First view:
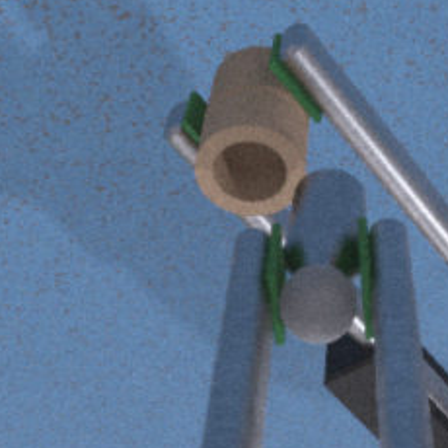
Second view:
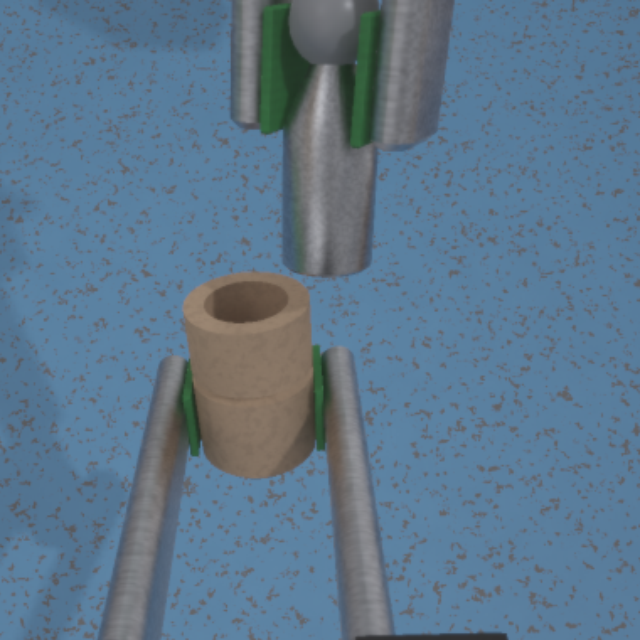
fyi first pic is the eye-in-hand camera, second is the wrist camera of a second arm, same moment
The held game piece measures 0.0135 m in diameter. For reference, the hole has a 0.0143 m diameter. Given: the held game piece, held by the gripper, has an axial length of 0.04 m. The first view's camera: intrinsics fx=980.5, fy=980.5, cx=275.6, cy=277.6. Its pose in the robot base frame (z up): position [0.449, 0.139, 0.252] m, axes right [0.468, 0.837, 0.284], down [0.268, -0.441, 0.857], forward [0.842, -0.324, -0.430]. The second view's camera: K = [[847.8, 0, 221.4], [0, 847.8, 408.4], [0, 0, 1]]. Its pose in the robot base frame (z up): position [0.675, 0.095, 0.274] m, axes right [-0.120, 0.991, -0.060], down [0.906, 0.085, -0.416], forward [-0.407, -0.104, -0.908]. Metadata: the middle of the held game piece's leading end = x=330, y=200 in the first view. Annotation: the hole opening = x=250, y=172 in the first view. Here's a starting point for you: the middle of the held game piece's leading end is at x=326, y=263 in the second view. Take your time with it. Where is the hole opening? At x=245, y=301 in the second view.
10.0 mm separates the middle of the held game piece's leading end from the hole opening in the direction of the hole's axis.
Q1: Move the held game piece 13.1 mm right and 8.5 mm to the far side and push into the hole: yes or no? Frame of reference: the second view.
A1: No. That move goes the wrong way. Swing the held game piece's tail end 4° left and 8° to the near side, pivoting on its leading end. Shift the held game piece 13.1 mm left and 8.5 mm to the far side. Then slide it straight in.
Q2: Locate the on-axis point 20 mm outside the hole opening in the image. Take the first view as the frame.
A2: x=240, y=238
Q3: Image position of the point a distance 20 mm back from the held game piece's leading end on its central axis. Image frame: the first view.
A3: x=323, y=257
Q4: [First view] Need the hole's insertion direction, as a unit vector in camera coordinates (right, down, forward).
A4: [0.06, -0.67, 0.74]
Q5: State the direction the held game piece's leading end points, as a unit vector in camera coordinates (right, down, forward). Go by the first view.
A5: [0.10, -0.54, 0.83]
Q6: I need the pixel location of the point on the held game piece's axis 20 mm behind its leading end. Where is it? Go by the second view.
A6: x=330, y=126
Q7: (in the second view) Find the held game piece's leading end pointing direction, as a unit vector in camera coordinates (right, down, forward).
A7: [0.03, 0.88, 0.47]
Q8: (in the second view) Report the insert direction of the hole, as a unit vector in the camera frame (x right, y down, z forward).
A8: [0.10, 0.80, 0.59]
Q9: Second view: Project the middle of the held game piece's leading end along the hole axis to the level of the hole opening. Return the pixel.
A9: x=328, y=321
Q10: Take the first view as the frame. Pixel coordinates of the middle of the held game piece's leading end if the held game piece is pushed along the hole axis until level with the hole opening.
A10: x=331, y=168
